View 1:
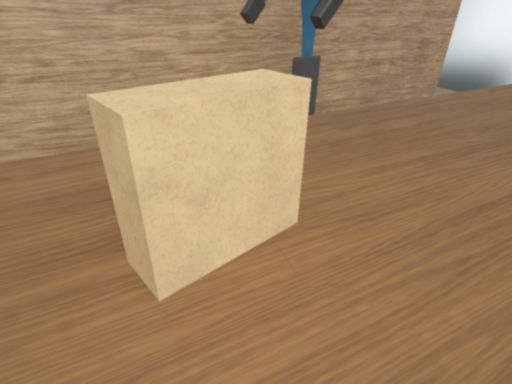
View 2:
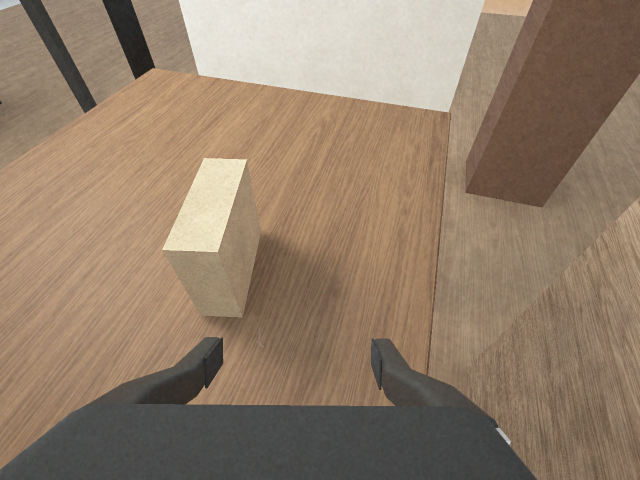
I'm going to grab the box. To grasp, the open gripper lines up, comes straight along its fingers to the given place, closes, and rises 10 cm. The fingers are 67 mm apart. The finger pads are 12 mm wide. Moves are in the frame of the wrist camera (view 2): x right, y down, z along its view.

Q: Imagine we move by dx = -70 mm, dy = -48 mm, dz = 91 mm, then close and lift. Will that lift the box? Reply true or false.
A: true
